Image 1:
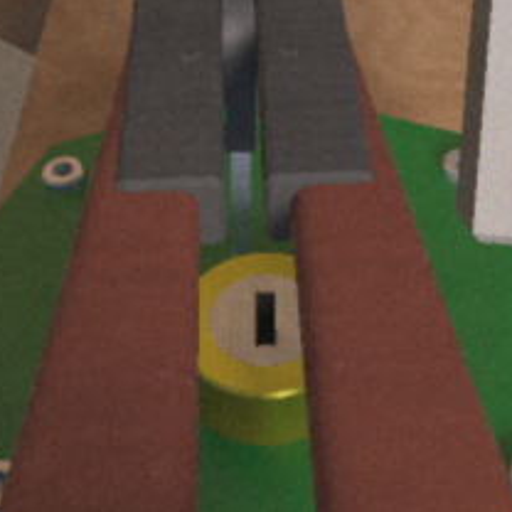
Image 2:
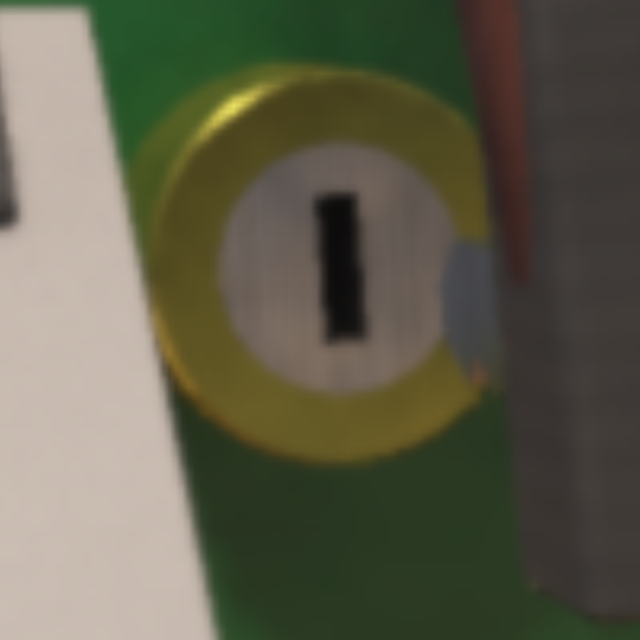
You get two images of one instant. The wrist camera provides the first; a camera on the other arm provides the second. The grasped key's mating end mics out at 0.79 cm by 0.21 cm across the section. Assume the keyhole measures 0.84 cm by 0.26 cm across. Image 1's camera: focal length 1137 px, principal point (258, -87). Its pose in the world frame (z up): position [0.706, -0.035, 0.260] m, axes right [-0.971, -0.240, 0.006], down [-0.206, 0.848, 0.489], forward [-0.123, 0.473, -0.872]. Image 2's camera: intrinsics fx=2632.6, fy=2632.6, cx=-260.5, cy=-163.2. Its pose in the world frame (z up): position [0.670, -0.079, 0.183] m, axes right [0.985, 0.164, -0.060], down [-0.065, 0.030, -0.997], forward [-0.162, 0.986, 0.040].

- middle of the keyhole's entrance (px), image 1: (265, 318)
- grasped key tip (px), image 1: (241, 246)
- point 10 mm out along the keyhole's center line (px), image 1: (264, 259)
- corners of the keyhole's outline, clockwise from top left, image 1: (254, 291), (275, 291), (276, 346), (255, 346)
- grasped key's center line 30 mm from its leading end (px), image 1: (238, 39)
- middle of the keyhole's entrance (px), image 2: (340, 267)
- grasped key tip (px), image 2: (460, 307)
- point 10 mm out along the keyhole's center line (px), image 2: (402, 290)
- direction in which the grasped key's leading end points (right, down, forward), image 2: [-0.08, 0.05, 1.00]
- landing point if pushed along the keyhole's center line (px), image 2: (386, 280)
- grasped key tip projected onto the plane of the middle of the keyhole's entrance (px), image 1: (244, 312)
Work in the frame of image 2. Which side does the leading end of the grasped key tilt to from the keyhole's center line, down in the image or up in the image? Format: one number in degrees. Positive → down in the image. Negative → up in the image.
0
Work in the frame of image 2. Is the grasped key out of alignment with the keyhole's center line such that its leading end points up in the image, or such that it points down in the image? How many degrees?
0°
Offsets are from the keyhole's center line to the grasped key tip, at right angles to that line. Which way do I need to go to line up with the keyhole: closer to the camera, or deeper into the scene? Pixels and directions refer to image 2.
Closer to the camera.
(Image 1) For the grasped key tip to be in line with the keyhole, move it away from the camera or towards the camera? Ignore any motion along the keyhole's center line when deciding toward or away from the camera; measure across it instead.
towards
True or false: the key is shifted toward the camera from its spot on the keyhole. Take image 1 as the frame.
False
